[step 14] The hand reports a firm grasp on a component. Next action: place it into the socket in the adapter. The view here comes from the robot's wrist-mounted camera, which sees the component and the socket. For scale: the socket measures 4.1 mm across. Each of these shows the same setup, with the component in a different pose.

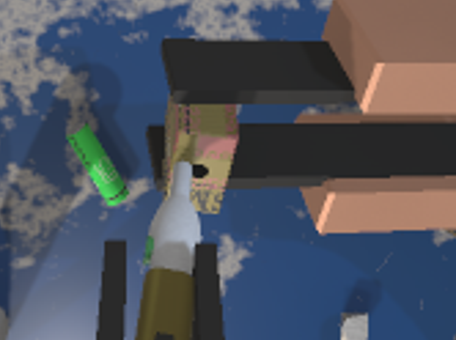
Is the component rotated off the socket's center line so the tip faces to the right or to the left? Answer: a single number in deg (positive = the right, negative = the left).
5
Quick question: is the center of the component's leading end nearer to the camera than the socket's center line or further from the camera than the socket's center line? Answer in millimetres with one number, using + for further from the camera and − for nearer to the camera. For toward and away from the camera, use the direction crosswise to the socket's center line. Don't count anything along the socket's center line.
-1
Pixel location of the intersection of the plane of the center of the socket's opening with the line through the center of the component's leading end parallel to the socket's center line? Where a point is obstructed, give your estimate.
(182, 166)

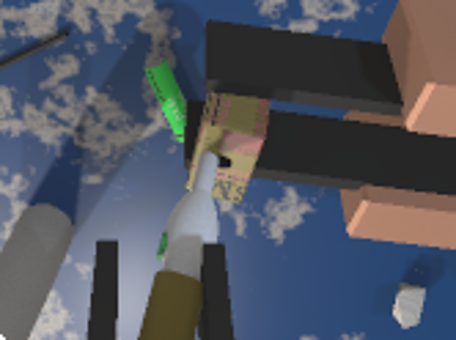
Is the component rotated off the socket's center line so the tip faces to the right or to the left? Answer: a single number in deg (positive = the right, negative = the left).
1
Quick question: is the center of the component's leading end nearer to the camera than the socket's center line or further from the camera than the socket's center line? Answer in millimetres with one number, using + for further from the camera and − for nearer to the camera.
-1
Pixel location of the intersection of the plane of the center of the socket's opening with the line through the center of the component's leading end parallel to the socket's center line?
(209, 157)

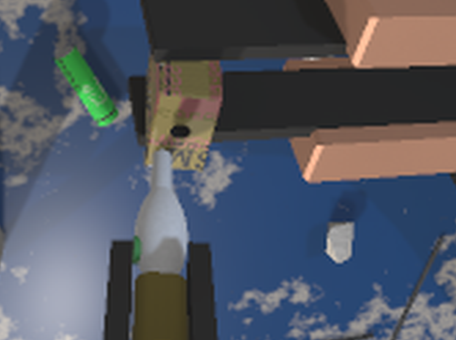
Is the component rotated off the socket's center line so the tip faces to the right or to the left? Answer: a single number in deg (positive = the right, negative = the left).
0
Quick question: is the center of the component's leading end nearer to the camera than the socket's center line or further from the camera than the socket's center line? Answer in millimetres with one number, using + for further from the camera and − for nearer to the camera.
7
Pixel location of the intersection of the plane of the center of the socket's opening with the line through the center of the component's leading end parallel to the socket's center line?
(161, 155)

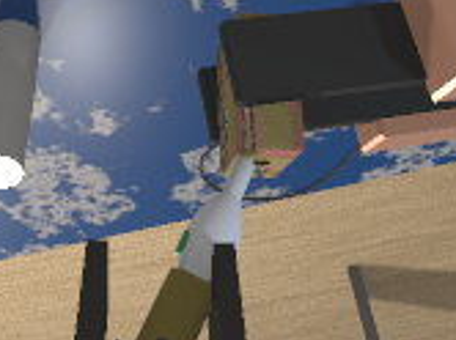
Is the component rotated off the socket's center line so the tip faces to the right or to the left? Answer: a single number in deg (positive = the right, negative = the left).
22
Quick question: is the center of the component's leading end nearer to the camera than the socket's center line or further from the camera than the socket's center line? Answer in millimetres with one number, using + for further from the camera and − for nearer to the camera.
-5
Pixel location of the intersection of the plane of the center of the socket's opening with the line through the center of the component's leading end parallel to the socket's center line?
(245, 156)

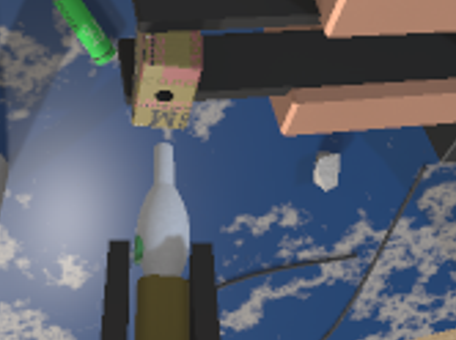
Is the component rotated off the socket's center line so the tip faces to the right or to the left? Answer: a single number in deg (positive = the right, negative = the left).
0
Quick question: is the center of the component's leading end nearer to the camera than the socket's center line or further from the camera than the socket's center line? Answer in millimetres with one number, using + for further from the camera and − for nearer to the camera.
0
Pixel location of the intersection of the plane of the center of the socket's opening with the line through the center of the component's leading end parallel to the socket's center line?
(164, 96)

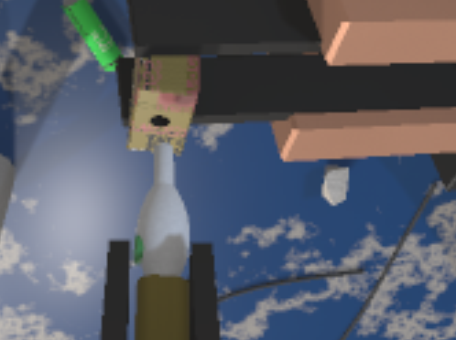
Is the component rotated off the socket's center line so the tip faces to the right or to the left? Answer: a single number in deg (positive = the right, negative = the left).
-2
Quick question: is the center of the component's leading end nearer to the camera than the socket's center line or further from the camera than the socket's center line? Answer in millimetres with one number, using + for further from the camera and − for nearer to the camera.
-2
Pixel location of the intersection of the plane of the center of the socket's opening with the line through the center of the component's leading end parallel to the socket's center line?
(165, 117)
